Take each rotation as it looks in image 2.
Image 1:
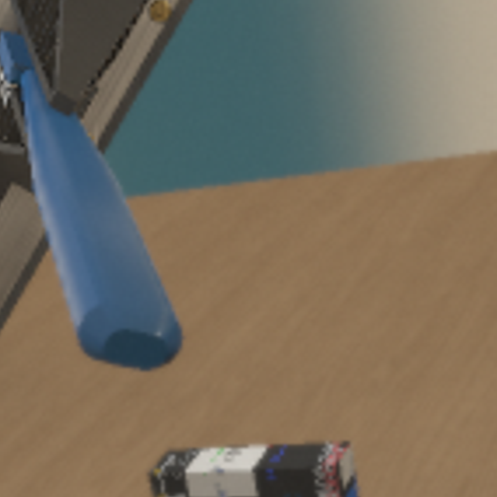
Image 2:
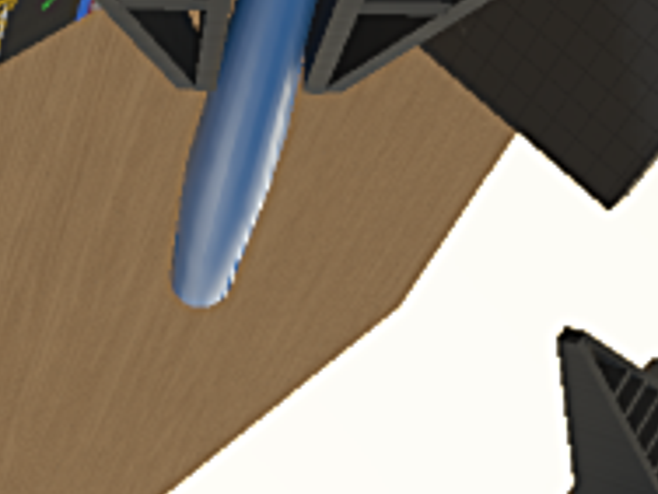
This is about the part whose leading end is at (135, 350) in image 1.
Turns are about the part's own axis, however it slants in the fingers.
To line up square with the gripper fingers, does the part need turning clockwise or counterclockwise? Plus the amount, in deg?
15° counterclockwise
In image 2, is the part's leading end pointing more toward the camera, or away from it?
Away
